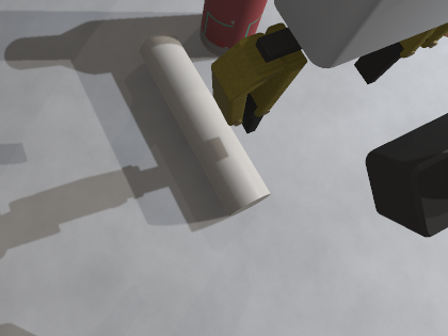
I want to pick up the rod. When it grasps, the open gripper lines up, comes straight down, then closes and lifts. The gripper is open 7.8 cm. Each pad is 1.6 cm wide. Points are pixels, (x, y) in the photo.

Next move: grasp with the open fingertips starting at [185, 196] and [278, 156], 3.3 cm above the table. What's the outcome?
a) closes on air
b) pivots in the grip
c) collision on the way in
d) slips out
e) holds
d
